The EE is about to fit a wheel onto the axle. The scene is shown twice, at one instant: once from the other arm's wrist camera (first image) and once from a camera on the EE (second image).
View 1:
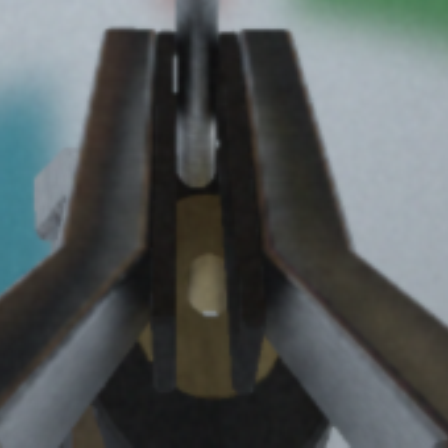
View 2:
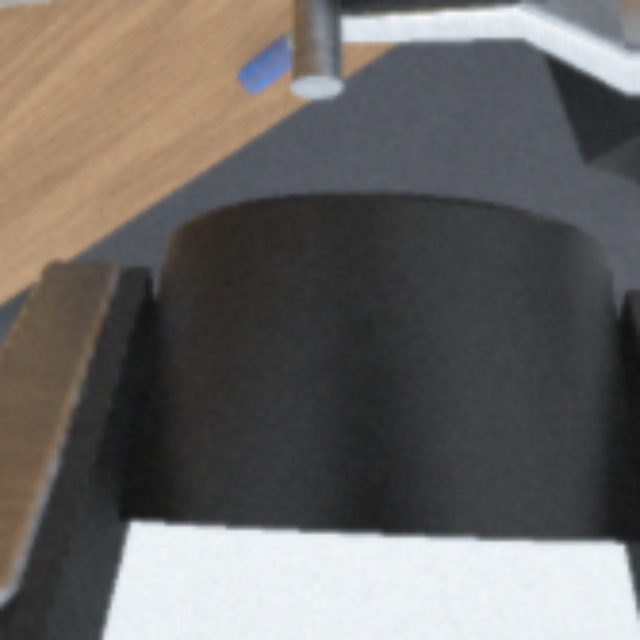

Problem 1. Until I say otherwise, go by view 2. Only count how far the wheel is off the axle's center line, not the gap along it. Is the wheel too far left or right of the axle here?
right
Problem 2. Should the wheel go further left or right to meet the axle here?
left
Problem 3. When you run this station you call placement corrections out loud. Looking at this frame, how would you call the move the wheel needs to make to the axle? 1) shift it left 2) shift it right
1
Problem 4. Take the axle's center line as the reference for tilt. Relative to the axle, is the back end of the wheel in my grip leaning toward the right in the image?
No
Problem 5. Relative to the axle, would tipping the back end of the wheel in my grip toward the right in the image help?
Yes
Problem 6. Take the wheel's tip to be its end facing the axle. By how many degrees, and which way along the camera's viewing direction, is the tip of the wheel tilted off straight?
2° toward the camera
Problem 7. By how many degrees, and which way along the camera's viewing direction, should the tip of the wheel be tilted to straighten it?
2° away from the camera
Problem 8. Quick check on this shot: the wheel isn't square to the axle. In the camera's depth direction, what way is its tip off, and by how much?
Toward the camera, 2°
